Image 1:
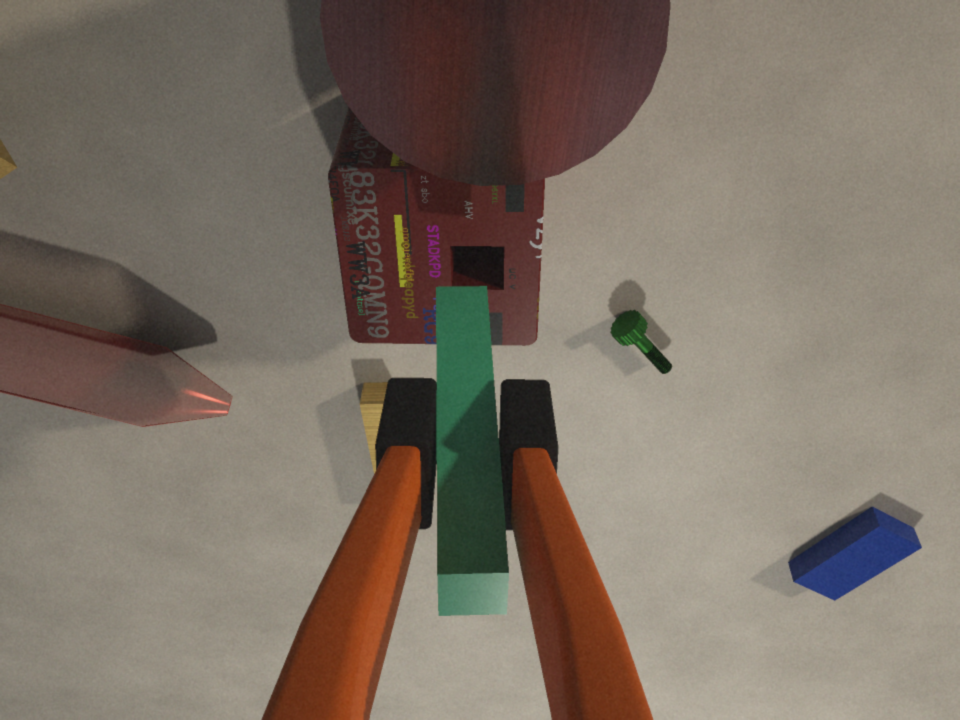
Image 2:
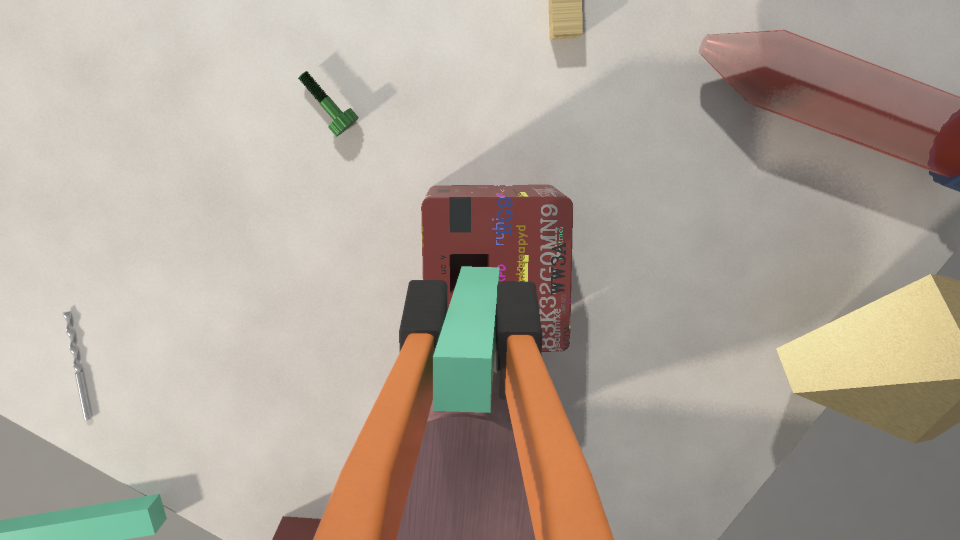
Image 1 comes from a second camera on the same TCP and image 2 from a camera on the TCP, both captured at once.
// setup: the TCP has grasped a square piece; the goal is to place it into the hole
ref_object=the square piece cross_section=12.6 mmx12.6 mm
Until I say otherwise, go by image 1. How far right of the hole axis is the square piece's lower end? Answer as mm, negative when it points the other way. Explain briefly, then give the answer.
Tip at (461, 306), hole at (477, 268)
Gap along the axis ≈ 17.0 mm
Pushed straight in, it lands at (464, 267)
Its miss has a component of 13.0 px left
Scale that way ≈ 3.75 px/mm
Offset = 13.0 / 3.75 = 3.5 mm
Final answer: -3.5
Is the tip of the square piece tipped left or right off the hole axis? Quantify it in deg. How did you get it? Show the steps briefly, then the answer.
Tip at (461, 306)
50 mm back along its center line: (467, 450)
If it were straight, that would be at (450, 454)
The difference has a component of 16.2 px right
At about 4.75 px/mm, that's 16.2 / 4.75 = 3.4 mm
Its rear end leans asin(3.4 / 50) = 4° that way, so its tip points left
Final answer: Left, 4 degrees
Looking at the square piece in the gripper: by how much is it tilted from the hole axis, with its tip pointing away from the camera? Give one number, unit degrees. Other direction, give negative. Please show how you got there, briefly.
Tip at (461, 306)
50 mm back along its center line: (467, 450)
If it were straight, that would be at (450, 454)
The difference has a component of 4.2 px towards the camera
At about 3.21 px/mm, that's 4.2 / 3.21 = 1.3 mm
Its rear end leans asin(1.3 / 50) = 1° that way, so its tip points away from the camera
Final answer: 1
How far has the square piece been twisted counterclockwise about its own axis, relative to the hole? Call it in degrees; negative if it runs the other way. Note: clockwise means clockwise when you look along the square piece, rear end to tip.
-1
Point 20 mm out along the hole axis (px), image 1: (474, 315)
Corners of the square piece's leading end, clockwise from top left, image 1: (436, 286), (486, 286), (486, 326), (436, 326)
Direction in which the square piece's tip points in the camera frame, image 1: [-0.04, -0.65, 0.76]
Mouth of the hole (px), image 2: (469, 273)
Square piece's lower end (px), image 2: (480, 285)
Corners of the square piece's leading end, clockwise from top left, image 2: (461, 266), (499, 267), (498, 303), (461, 302)
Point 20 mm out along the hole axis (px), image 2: (470, 286)
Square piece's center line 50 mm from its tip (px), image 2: (471, 332)
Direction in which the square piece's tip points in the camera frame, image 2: [0.05, -0.23, 0.97]
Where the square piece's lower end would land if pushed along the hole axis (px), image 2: (479, 274)
